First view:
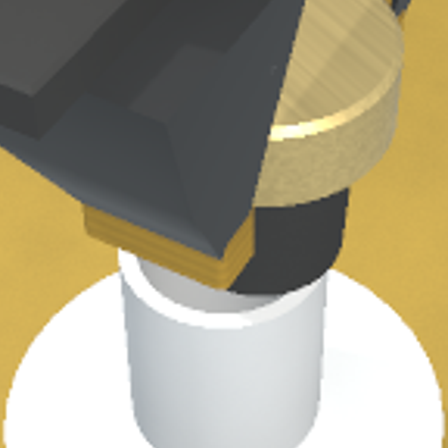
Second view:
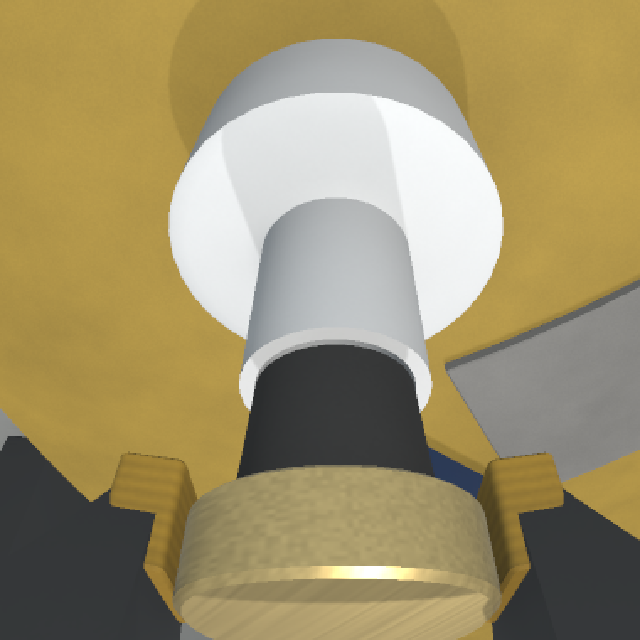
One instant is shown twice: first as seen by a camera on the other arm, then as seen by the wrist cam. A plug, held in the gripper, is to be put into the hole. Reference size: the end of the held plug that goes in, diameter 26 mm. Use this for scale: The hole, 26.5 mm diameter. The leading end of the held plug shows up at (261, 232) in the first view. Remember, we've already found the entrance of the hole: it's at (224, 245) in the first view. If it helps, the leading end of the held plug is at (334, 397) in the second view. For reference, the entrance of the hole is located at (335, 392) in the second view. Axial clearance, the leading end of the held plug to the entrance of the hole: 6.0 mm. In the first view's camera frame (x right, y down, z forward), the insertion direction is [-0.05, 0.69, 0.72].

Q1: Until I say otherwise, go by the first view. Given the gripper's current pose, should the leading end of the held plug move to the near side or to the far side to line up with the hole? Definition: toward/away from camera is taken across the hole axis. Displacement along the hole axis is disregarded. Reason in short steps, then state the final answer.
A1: The first view: leading end at (261, 232), hole at (224, 245)
The second view: leading end at (334, 397), hole at (335, 392)
Let g be the gap along the axis, d the offset away from the first view's camera, and s the offset to the right in the first view
s ≈ 5.4 mm
In the first view it looks 1.8 mm out along the axis: 0.67 g + 0.74 d - 0.01 s = 1.8
In the second view it looks -0.1 mm across the axis (right is positive): -0.87 d - 0.49 s = -0.1
Solving: g = 6.0 mm, d = -2.9 mm
Answer: far side
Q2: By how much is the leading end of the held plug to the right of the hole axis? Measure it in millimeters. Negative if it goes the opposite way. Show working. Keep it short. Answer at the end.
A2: Leading end at (261, 232), hole at (224, 245)
Gap along the axis ≈ 6.0 mm
Pushed straight in, it lands at (260, 260)
Its miss has a component of 36.3 px right
Scale that way ≈ 6.68 px/mm
Offset = 36.3 / 6.68 = 5.4 mm
Answer: 5.4
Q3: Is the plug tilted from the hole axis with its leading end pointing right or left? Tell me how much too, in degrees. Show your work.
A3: Leading end at (261, 232)
10 mm back along its center line: (261, 185)
If it were straight, that would be at (261, 184)
The difference has a component of 0.3 px left
At about 7.07 px/mm, that's 0.3 / 7.07 = 0.0 mm
Its tail end leans asin(0.0 / 10) = 0° that way
Answer: 0°
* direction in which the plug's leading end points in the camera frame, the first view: [-0.05, 0.68, 0.73]
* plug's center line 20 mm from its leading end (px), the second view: (336, 507)
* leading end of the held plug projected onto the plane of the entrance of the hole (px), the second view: (334, 369)
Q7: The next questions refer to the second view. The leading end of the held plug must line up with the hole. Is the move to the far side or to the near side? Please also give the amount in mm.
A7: far side, 6.2 mm
